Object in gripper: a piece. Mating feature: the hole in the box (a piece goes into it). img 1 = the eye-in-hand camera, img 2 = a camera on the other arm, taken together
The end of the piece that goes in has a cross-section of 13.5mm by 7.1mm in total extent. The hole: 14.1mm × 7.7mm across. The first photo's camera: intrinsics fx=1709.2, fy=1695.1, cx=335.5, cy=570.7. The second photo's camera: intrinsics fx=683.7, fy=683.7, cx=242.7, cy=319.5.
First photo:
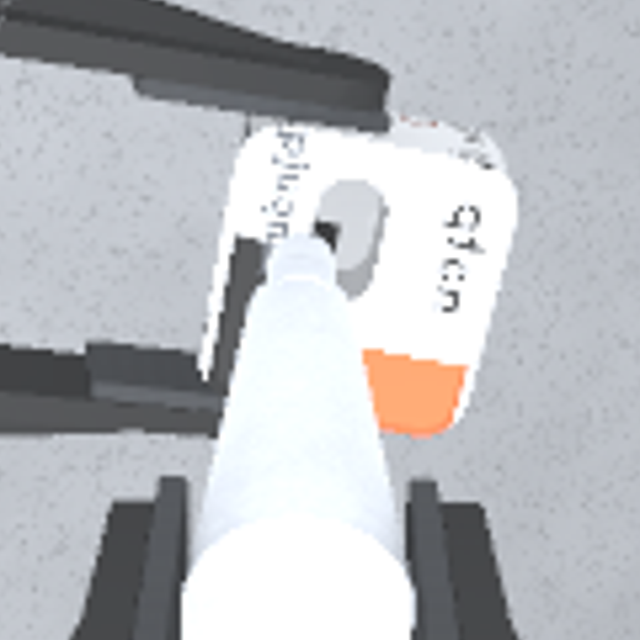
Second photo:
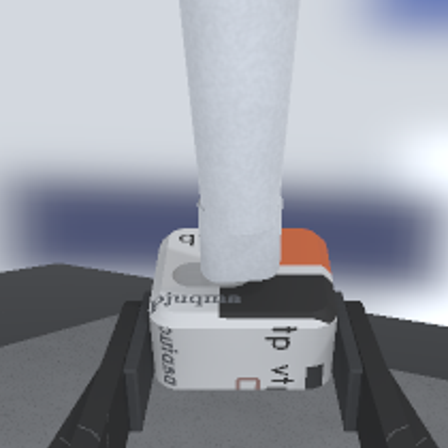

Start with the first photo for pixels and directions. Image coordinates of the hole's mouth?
[345, 241]

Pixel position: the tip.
[299, 291]

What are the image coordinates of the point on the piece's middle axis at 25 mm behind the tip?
[298, 385]

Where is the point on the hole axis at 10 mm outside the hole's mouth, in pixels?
[347, 273]

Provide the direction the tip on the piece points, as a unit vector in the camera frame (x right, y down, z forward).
[-0.02, -0.50, 0.87]

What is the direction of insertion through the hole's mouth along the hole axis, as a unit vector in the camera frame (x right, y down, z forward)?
[-0.02, -0.50, 0.87]

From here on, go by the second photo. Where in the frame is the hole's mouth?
[211, 274]

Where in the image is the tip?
[240, 270]

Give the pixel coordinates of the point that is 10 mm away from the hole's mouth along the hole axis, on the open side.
[209, 225]

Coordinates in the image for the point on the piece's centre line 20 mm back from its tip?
[240, 161]

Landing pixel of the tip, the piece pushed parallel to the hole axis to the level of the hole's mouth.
[240, 287]

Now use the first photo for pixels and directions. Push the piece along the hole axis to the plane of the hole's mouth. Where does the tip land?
[299, 279]

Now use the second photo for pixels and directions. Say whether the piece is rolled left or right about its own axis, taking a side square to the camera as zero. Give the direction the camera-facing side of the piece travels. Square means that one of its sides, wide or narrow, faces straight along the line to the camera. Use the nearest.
right

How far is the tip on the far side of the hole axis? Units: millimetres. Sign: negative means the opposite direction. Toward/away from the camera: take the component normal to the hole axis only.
-4

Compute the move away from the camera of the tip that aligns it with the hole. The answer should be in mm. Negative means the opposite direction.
+4

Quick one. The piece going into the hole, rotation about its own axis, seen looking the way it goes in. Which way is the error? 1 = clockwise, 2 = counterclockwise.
2

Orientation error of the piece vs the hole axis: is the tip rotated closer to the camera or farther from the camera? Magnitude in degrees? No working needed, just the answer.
0 degrees

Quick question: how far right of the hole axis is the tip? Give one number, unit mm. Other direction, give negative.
+5
